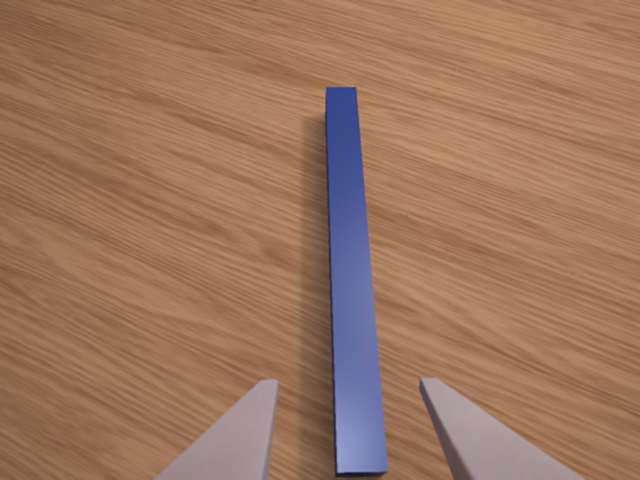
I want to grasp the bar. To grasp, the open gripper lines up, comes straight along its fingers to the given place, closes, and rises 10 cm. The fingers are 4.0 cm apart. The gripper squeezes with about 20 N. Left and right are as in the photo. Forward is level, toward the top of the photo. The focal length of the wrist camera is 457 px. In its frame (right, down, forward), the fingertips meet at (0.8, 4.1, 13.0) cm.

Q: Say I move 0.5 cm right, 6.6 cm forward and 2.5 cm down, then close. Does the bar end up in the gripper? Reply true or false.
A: false
